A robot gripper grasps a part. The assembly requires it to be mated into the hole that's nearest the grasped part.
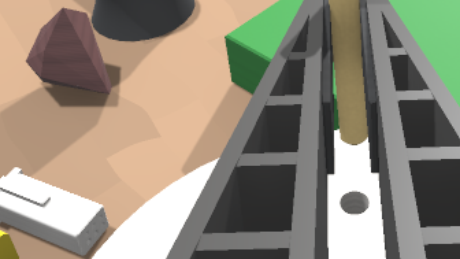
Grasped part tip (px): (354, 139)

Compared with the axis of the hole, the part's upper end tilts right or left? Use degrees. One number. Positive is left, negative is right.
2

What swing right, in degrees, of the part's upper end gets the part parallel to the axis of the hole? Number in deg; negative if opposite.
2
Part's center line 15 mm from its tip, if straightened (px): (351, 76)

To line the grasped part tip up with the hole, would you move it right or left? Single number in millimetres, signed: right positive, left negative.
-0.5
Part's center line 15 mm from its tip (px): (348, 67)

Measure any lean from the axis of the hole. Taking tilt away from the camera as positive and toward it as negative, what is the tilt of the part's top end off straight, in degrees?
+10°

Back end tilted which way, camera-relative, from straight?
Away from the camera.
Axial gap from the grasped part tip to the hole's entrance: 20.4 mm
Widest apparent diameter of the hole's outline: 29 px
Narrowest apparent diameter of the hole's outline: 23 px
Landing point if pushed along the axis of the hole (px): (357, 214)
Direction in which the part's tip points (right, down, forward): [0.09, 0.91, 0.40]

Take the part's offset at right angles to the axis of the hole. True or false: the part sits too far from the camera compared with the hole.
False

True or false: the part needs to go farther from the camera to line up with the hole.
True
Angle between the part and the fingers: 90°
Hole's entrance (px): (354, 202)
